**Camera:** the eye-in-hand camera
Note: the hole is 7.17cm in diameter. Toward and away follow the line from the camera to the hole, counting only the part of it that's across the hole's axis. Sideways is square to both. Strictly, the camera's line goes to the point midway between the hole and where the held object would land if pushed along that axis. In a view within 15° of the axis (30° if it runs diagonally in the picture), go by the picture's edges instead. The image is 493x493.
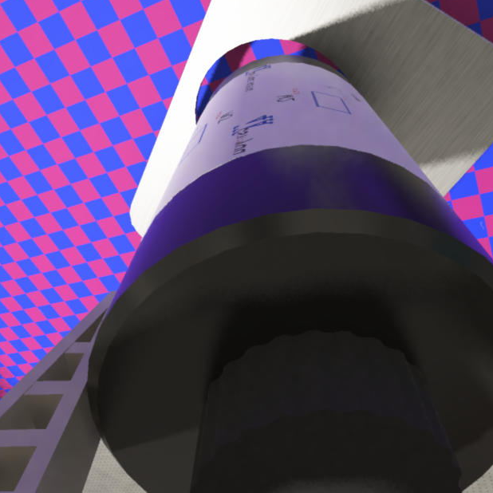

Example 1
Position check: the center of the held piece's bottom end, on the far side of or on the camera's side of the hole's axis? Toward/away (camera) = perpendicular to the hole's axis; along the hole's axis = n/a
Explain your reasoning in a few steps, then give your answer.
Leading end at [285, 142], hole at [276, 126]
Gap along the axis ≈ 19.0 mm
Pushed straight in, it lands at [293, 123]
Its miss has a component of 10.1 px towards the camera
Scale that way ≈ 2.19 px/mm
Offset = 10.1 / 2.19 = 4.6 mm
=> Camera's side
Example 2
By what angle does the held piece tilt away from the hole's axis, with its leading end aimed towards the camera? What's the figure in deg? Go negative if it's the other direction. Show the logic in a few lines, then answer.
Leading end at [285, 142]
50 mm back along its center line: [292, 199]
If it were straight, that would be at [255, 214]
The difference has a component of 25.9 px towards the camera
At about 2.85 px/mm, that's 25.9 / 2.85 = 9.1 mm
Its rear end leans asin(9.1 / 50) = 10° that way, so its leading end points away from the camera
=> -10
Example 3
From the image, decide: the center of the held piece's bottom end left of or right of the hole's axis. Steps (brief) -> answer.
Leading end at [285, 142], hole at [276, 126]
Gap along the axis ≈ 19.0 mm
Pushed straight in, it lands at [293, 123]
Its miss has a component of 14.7 px right
Scale that way ≈ 2.39 px/mm
Offset = 14.7 / 2.39 = 6.2 mm
=> Right
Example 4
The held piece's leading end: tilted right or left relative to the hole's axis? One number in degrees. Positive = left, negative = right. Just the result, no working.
9
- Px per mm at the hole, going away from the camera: 2.2
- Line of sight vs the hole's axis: 25°
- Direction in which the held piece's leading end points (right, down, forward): [-0.04, -0.45, 0.89]
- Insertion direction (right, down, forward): [0.17, -0.53, 0.83]
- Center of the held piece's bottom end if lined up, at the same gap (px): [266, 145]
